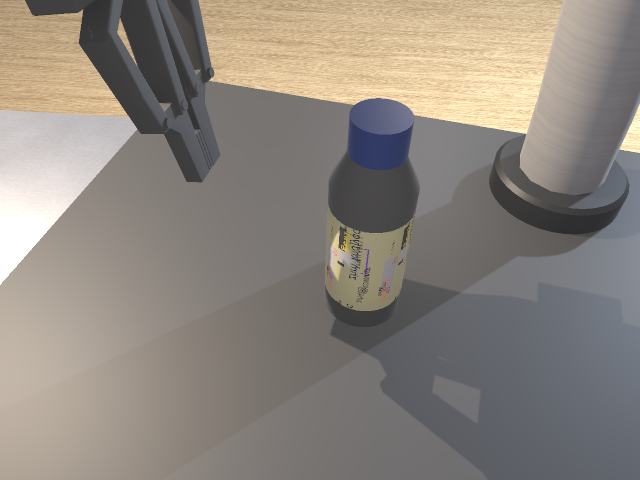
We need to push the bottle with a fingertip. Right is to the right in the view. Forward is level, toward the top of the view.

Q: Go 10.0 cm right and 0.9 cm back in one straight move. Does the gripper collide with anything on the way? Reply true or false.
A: true
